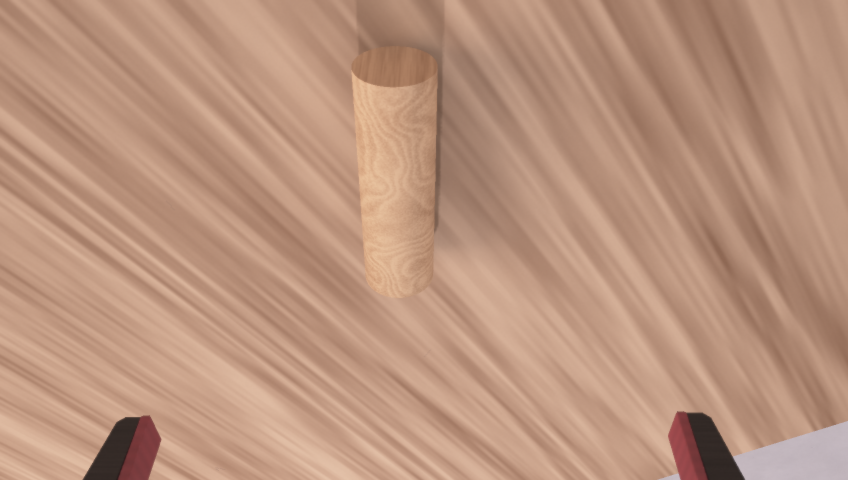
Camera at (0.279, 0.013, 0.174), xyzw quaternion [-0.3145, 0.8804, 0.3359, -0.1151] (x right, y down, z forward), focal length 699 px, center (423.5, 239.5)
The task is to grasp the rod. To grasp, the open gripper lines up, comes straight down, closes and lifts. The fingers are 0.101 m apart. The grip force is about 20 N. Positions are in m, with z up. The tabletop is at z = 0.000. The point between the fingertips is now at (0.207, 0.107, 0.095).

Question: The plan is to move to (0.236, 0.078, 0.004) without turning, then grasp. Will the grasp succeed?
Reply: No

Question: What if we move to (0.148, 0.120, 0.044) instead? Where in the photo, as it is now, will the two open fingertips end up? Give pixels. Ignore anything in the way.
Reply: (374, 369) and (717, 366)

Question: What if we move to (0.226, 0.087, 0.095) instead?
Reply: (101, 333) and (695, 327)
